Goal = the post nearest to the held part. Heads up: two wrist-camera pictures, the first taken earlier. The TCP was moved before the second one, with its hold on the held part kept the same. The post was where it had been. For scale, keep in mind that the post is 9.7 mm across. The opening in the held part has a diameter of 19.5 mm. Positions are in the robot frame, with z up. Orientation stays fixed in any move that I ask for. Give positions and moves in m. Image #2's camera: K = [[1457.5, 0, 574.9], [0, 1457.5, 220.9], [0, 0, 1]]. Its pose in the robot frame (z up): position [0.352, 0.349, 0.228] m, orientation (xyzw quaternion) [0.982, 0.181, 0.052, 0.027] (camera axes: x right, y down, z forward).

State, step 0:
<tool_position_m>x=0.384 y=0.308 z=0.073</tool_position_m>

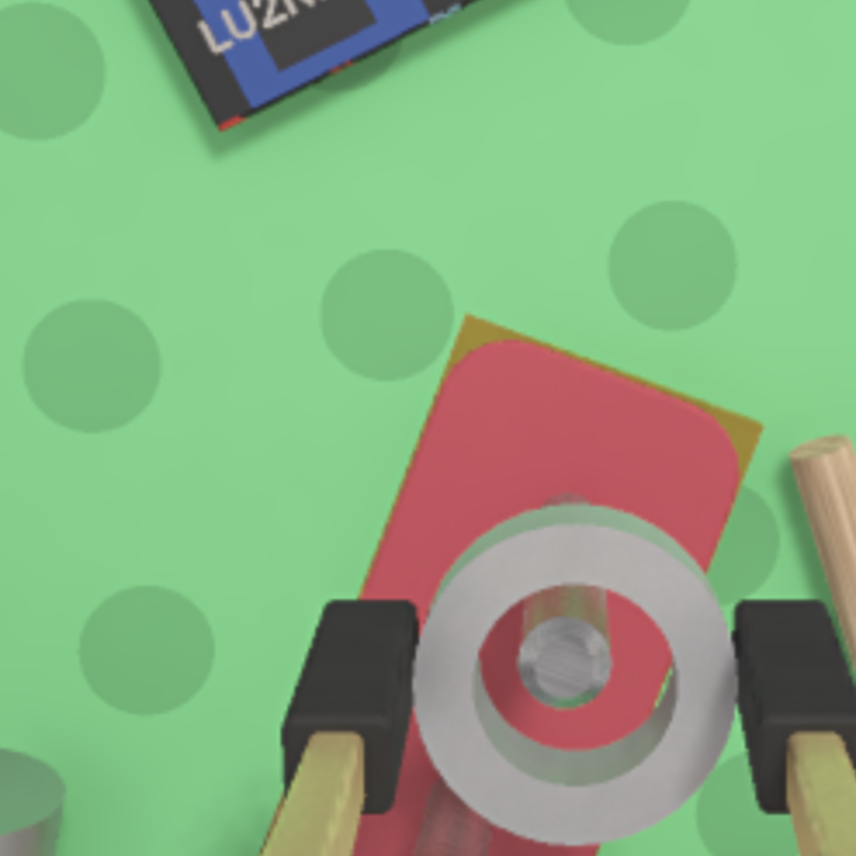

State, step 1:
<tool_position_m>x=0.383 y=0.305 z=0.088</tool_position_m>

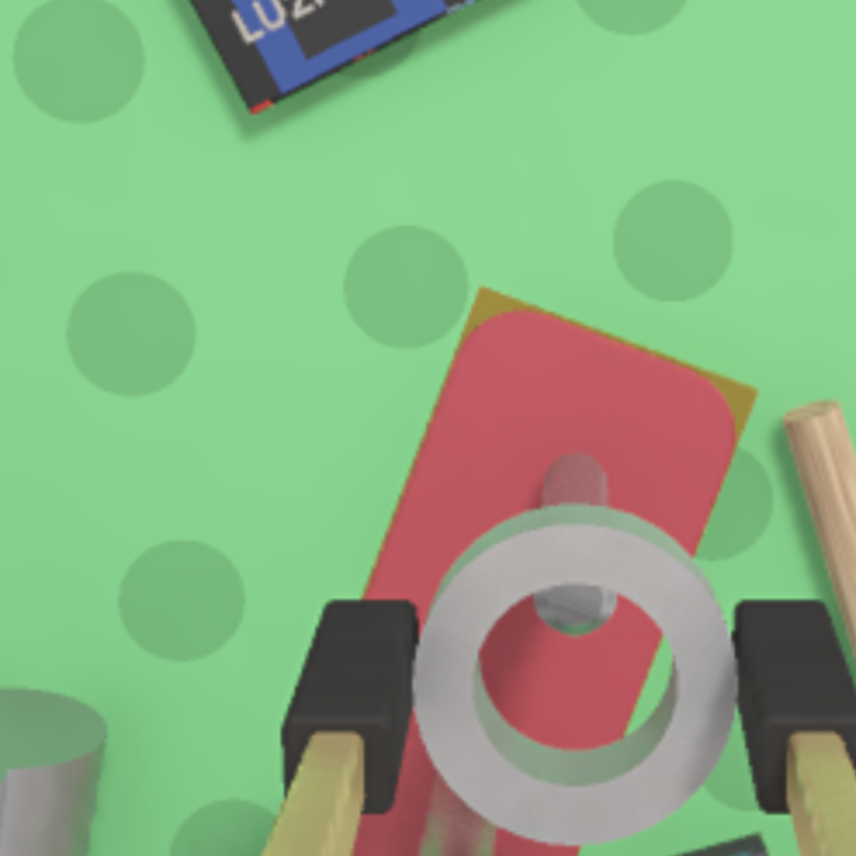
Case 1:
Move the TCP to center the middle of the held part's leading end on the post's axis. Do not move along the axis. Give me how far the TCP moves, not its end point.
x=0.000 y=0.000 z=0.000
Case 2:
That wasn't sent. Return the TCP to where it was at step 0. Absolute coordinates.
x=0.384 y=0.308 z=0.073
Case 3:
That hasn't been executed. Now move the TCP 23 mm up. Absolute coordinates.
x=0.383 y=0.305 z=0.111
